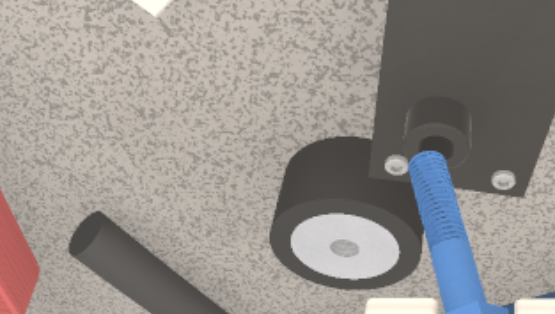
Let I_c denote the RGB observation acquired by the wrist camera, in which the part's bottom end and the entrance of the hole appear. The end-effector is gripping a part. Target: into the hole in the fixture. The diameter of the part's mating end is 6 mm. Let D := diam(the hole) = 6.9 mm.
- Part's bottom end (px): x=426, y=163
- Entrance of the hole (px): x=436, y=149
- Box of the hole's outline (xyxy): [417, 135, 455, 161]
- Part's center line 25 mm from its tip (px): x=462, y=294
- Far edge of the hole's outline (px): x=434, y=161
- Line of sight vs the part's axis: 48°
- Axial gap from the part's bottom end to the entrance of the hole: 14.9 mm
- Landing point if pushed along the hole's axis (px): x=433, y=99
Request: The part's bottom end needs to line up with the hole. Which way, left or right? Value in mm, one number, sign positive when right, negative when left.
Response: 1.4
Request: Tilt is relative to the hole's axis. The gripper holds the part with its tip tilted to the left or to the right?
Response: The tip is tilted to the left.
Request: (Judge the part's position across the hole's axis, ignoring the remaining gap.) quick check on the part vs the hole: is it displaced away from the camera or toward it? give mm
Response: toward the camera, 12.1 mm
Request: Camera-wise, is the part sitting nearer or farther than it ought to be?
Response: nearer
